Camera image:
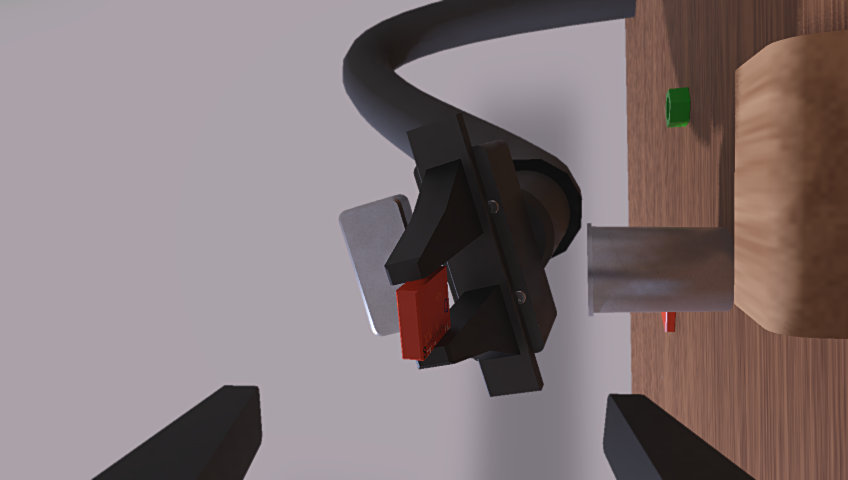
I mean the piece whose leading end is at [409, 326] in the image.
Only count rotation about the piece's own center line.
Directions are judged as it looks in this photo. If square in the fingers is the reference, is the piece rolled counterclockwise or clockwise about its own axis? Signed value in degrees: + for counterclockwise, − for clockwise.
-14
